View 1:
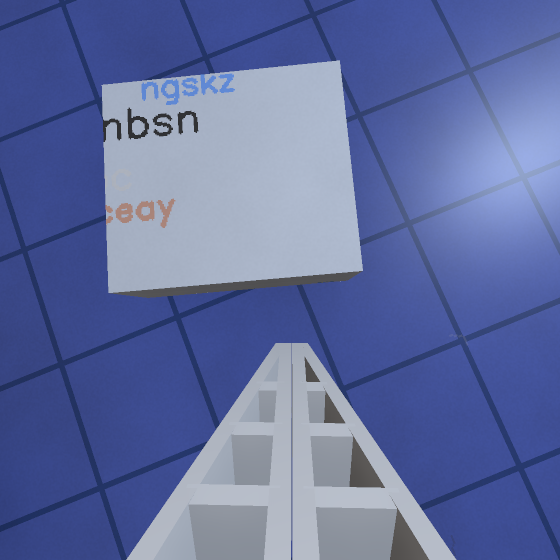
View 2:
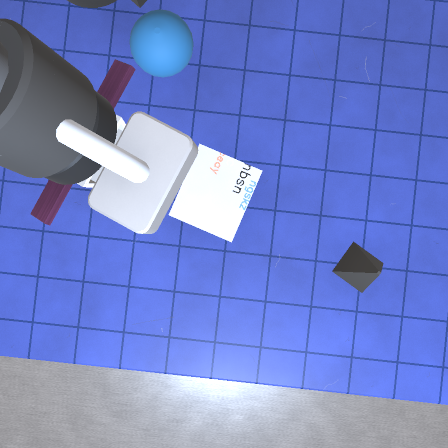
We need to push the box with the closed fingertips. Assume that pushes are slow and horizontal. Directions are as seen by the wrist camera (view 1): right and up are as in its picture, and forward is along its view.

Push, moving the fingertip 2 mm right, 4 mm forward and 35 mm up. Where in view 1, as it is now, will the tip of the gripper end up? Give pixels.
(297, 240)

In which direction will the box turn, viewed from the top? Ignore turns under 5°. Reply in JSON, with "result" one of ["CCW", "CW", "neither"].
{"result": "CCW"}
